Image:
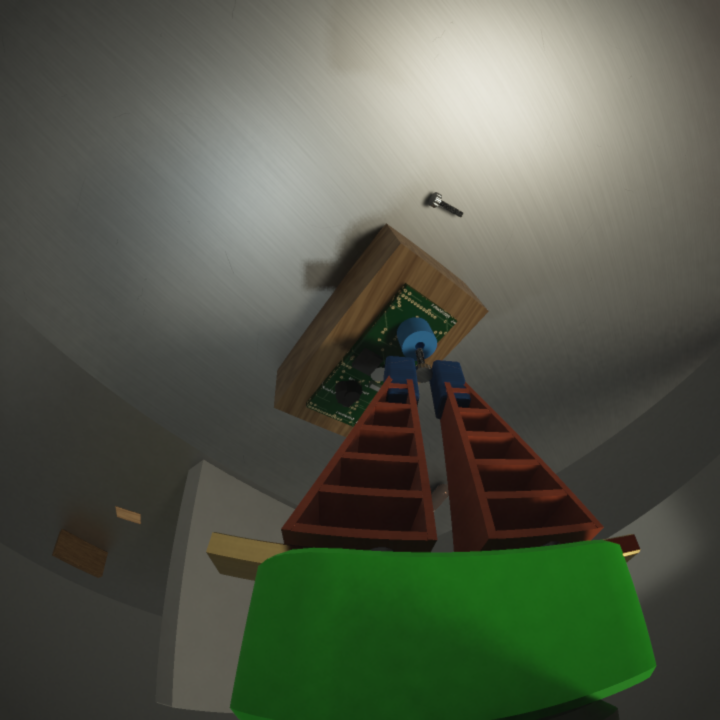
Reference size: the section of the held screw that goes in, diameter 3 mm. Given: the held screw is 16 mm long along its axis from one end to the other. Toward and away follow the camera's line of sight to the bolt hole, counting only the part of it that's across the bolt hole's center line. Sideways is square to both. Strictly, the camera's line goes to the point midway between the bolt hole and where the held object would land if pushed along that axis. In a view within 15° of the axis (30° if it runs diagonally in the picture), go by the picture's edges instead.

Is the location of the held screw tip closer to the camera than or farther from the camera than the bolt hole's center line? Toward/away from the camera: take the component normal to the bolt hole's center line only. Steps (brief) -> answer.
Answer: Leading end at [419, 351], bolt hole at [419, 346]
Gap along the axis ≈ 0.4 mm
Pushed straight in, it lands at [418, 350]
Its miss has a component of 3.5 px farther from the camera
Scale that way ≈ 1.97 px/mm
Offset = 3.5 / 1.97 = 1.8 mm
So: farther

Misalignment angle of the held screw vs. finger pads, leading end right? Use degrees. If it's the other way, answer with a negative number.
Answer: 0

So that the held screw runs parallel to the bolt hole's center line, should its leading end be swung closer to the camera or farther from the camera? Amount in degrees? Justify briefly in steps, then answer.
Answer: If it were straight, the held screw would be seen about 39° from end-on
It's seen about 33° from end-on
Its rear end leans 39 - 33 = 6° closer to the camera, so its leading end points farther from the camera
So: closer, 6 deg

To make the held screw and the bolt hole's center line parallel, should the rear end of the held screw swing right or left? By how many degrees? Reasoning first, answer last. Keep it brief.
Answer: Leading end at [419, 351]
10 mm back along its center line: [421, 365]
If it were straight, that would be at [425, 366]
The difference has a component of 3.3 px left
At about 2.64 px/mm, that's 3.3 / 2.64 = 1.2 mm
Its rear end leans asin(1.2 / 10) = 7° that way, so its leading end points right
So: right, 7 deg

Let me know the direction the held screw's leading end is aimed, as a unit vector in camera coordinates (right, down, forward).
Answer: [0.05, -0.56, 0.82]

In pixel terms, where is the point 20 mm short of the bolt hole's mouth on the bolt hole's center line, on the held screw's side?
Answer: [433, 378]

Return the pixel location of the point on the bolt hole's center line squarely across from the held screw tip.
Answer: [420, 346]
